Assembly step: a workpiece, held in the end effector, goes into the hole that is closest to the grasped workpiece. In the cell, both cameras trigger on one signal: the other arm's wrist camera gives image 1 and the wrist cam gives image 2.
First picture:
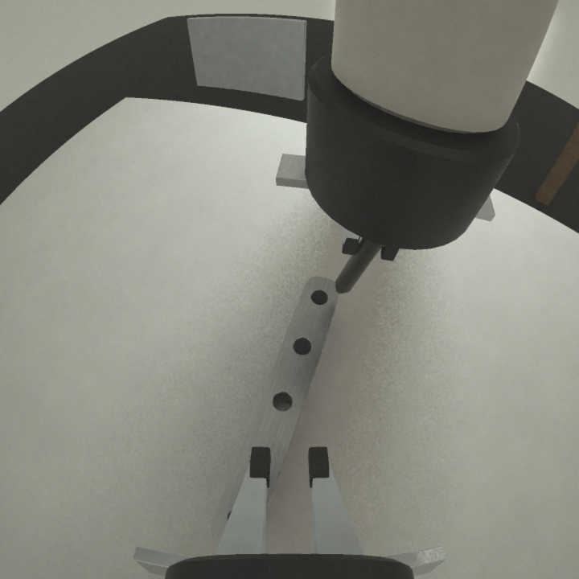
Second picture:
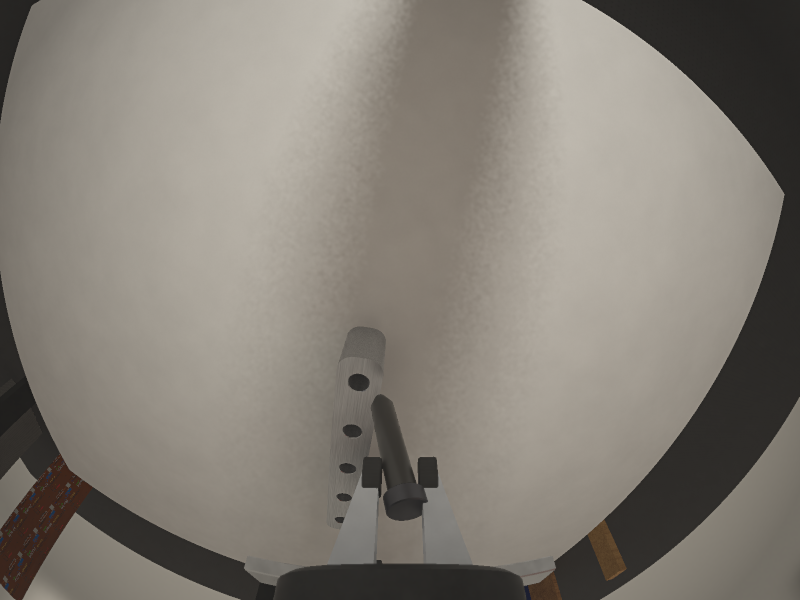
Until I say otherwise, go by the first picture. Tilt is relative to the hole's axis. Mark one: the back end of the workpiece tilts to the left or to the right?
right

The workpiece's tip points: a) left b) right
a

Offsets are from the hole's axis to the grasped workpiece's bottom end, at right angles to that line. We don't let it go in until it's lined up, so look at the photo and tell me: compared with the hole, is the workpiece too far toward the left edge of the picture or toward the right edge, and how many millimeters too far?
Toward the right edge, 13.6 mm

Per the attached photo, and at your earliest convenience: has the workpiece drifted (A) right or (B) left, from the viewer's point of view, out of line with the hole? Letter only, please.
A
